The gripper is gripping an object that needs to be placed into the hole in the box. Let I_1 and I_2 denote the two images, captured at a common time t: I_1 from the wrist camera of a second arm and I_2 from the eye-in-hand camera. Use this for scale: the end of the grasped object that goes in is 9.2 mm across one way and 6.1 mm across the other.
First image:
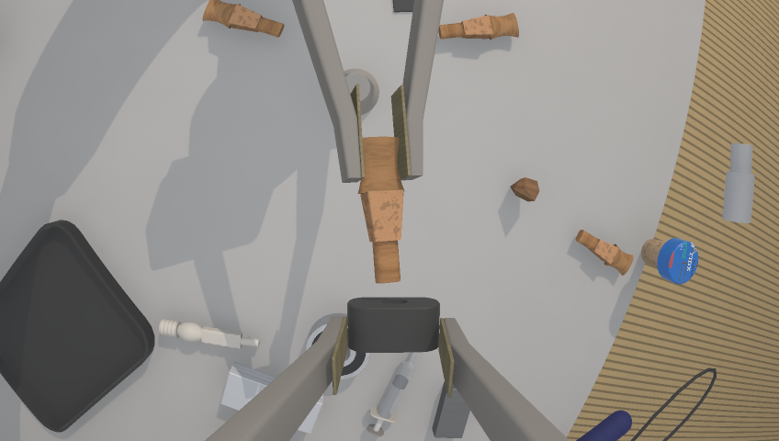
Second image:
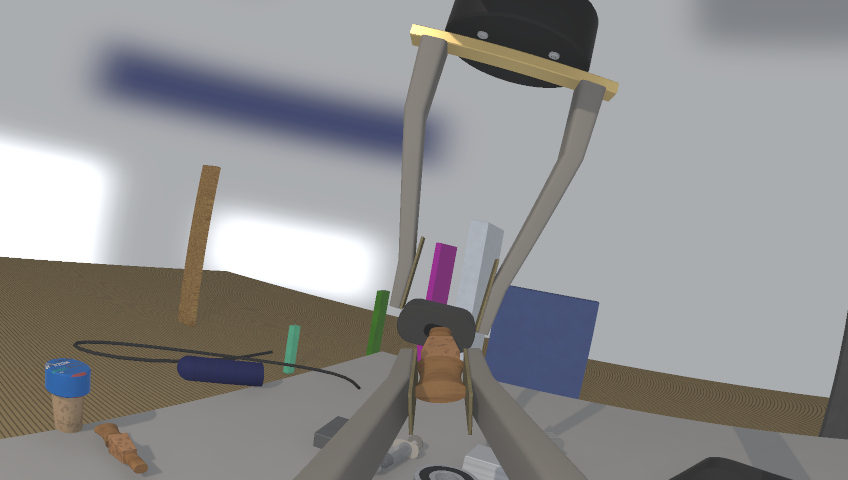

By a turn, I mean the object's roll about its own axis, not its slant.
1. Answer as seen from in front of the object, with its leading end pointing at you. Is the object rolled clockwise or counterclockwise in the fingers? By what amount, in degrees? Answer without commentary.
0°
